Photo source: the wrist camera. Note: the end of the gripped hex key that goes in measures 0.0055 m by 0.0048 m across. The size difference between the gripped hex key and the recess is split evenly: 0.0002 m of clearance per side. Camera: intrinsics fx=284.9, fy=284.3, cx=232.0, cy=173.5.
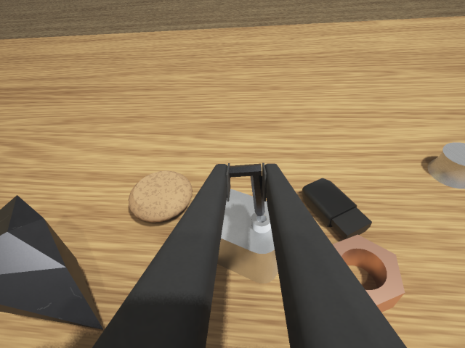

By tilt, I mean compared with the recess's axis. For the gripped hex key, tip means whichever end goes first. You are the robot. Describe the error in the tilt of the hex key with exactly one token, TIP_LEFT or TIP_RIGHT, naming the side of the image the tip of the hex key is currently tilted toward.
TIP_RIGHT
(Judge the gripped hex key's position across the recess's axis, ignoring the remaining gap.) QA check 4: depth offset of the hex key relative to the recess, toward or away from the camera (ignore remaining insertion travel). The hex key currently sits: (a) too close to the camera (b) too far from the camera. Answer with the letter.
a
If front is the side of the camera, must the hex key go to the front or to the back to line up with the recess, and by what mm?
To the back, 2 mm.
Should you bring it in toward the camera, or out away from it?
Out away from it
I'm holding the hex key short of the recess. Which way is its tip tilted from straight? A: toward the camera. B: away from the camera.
B
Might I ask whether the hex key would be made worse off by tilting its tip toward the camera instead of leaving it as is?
No
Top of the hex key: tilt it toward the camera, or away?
Away
